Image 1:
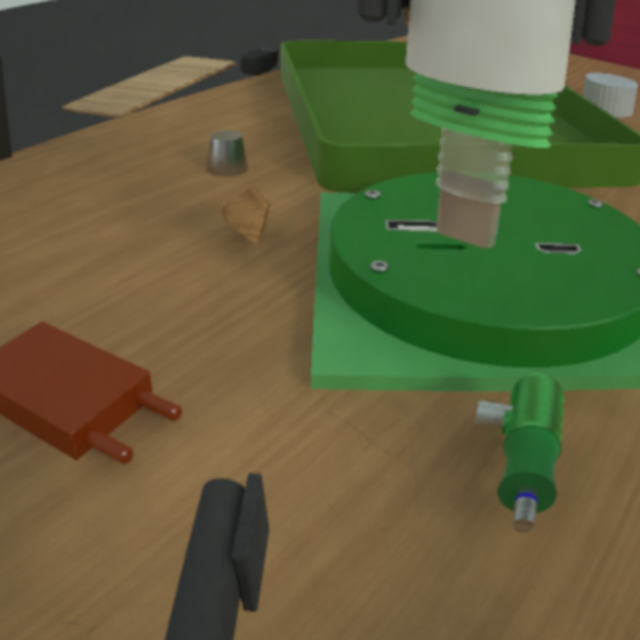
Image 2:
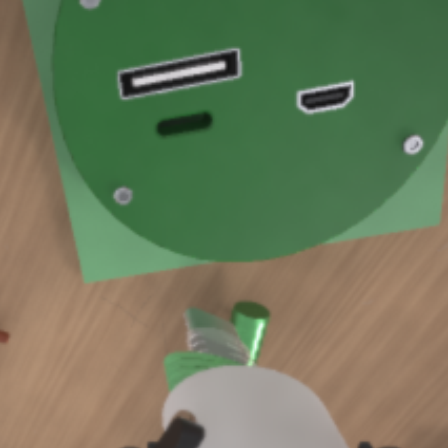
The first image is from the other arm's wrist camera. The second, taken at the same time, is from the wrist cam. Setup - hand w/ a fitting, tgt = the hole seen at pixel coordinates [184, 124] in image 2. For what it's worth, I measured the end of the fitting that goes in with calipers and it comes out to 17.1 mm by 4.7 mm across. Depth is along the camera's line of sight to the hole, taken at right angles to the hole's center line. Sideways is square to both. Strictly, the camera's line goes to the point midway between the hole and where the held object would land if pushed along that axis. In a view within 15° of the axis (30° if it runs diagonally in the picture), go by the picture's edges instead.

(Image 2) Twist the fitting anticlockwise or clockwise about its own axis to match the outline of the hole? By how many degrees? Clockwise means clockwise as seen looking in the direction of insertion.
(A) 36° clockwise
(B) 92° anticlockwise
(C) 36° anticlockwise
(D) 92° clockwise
C
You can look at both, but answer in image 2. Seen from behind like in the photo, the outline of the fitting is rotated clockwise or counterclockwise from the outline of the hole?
clockwise
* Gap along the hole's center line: 29.2 mm
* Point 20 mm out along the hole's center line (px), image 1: [446, 191]
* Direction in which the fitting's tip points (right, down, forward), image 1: [-0.06, 0.89, 0.45]
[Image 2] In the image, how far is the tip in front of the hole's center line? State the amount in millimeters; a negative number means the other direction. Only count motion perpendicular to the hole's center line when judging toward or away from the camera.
-49.7
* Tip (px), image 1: [465, 237]
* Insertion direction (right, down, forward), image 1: [-0.06, 0.89, 0.45]
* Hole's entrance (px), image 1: [440, 244]
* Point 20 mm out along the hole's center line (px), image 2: [195, 139]
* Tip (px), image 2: [209, 320]
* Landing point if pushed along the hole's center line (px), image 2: [193, 276]
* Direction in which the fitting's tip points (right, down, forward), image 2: [0.00, -0.44, 0.90]
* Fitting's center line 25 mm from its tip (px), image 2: [227, 371]
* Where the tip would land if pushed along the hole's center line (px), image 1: [453, 329]
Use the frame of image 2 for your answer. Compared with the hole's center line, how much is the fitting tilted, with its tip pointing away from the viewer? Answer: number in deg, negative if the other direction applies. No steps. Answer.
0
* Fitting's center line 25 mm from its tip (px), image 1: [475, 149]
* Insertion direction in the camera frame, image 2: [0.00, -0.44, 0.90]
